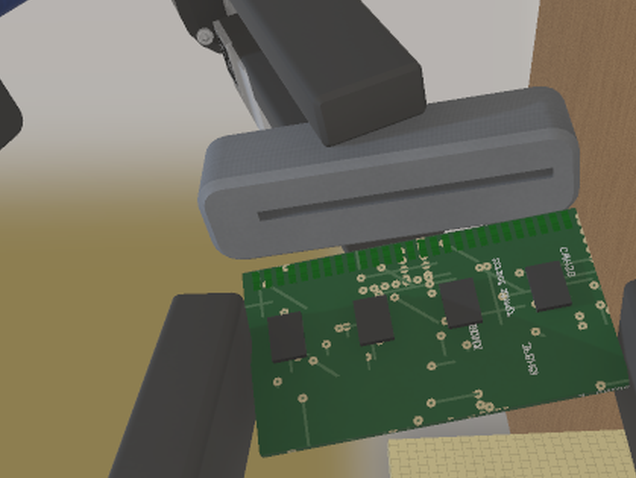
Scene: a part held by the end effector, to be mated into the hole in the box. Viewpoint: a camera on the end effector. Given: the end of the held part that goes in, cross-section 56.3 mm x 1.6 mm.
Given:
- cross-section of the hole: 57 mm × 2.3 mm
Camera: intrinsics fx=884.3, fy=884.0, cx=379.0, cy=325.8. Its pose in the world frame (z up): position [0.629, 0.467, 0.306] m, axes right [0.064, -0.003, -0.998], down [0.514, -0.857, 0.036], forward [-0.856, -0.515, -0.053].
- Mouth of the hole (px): (403, 195)
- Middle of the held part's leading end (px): (407, 242)
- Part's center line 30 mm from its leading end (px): (441, 406)
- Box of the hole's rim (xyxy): [257, 167, 552, 221]
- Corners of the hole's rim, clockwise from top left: (257, 212), (552, 167), (552, 177), (260, 221)
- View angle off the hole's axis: 37°
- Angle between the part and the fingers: 26°
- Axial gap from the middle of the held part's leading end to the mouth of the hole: 23 mm
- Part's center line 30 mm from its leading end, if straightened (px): (419, 378)
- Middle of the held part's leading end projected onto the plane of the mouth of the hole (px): (400, 160)
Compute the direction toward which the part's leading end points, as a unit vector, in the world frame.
[-0.86, 0.50, 0.10]
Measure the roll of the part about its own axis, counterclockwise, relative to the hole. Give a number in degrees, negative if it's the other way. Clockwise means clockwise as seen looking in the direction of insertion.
-1
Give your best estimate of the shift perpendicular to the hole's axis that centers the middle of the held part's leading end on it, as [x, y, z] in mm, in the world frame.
[-2.0, -7.6, -0.8]
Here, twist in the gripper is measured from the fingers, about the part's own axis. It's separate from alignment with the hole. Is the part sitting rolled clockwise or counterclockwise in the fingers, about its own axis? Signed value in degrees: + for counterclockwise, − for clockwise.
3
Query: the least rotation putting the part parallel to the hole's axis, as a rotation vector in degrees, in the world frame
[-2, -7, 16]
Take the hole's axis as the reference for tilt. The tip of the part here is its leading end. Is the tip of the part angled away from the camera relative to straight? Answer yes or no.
no
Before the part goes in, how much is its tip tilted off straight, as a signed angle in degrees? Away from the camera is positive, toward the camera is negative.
-16°
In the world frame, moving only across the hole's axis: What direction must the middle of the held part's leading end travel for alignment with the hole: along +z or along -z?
-z
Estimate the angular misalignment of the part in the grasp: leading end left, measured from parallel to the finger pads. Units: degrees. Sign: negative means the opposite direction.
9
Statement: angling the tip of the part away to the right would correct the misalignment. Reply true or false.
true
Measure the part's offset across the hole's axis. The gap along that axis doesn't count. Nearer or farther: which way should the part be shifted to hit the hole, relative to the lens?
Farther
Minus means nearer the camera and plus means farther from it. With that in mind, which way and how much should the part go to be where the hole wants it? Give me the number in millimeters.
+8 mm
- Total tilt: 17°
